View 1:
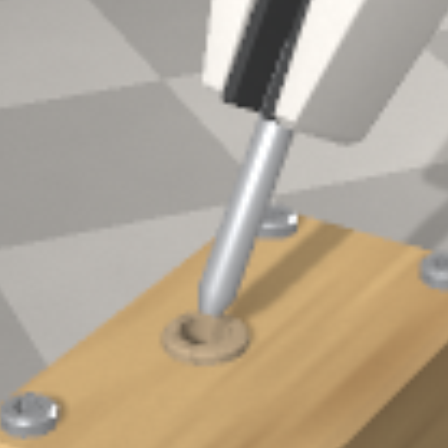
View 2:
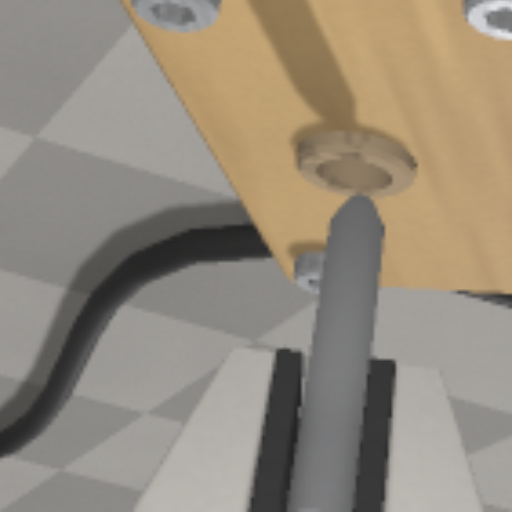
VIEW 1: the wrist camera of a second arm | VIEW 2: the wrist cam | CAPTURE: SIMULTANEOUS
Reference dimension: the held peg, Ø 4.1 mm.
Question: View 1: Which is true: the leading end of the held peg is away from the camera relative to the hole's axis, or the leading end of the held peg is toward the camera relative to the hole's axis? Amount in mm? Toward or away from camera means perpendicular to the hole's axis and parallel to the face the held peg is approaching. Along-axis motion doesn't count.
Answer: Toward, 1 mm
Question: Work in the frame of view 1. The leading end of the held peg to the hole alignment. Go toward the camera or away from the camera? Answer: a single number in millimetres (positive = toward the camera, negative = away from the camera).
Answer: -1
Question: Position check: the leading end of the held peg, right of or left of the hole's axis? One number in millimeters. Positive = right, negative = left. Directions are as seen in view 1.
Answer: 0
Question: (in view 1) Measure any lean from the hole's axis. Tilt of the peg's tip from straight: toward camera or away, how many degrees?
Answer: Toward, 20.8°
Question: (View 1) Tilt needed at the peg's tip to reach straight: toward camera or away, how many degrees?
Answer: Away, 20.8°
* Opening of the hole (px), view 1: (205, 330)
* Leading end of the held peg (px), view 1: (209, 313)
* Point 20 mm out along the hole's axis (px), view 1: (200, 156)
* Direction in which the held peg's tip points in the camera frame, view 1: [-0.34, 0.94, -0.06]
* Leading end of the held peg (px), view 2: (359, 207)
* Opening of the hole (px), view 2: (354, 175)
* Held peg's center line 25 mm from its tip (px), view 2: (325, 472)
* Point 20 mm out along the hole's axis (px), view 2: (315, 455)
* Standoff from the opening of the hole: 2 mm
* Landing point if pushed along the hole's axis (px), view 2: (363, 176)
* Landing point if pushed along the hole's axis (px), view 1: (209, 333)
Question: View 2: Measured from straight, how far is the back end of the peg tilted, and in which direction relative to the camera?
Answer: 29.5°, toward the camera
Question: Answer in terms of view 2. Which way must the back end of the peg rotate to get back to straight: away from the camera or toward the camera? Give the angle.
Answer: Away from the camera, 29.5°
